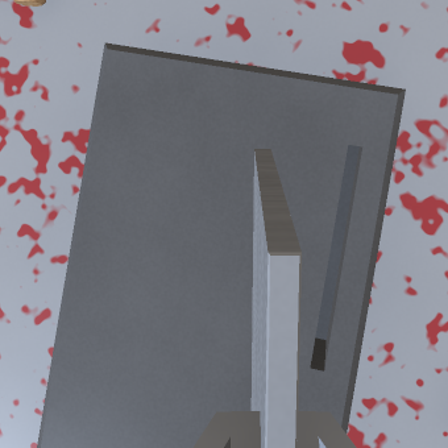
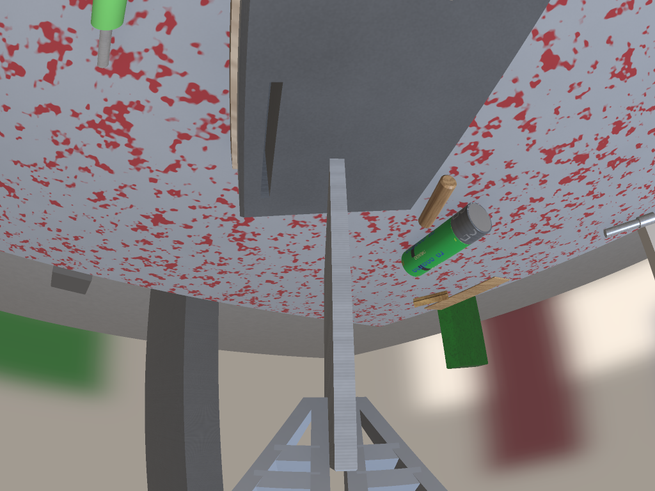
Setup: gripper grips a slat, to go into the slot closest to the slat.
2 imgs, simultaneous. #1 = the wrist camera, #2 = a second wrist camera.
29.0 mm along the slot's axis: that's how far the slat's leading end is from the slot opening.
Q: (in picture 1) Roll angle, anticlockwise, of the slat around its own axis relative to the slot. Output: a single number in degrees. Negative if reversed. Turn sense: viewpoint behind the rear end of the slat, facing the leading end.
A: 9
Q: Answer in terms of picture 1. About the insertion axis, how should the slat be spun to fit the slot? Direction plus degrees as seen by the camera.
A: CW 9°
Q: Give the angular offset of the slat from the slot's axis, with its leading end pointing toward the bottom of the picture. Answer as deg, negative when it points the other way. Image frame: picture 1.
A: -9
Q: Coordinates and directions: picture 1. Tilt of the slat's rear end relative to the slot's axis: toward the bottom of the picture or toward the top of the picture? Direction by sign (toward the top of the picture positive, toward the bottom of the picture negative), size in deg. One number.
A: -9
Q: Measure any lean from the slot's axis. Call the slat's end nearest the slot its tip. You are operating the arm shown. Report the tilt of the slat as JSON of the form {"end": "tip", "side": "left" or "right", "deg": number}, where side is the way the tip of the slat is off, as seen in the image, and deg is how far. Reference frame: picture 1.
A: {"end": "tip", "side": "left", "deg": 9}
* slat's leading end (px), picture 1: (260, 287)
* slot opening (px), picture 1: (336, 257)
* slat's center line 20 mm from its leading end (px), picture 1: (265, 341)
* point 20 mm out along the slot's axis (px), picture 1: (335, 277)
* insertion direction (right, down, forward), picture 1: [0.14, 0.02, 0.99]
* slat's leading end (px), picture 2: (331, 232)
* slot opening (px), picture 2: (269, 150)
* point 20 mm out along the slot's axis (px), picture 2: (275, 209)
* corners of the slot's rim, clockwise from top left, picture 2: (269, 82), (283, 82), (269, 197), (260, 198)
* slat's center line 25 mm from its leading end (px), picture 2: (333, 328)
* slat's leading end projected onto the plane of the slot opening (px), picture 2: (314, 143)
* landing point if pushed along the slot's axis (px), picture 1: (277, 257)
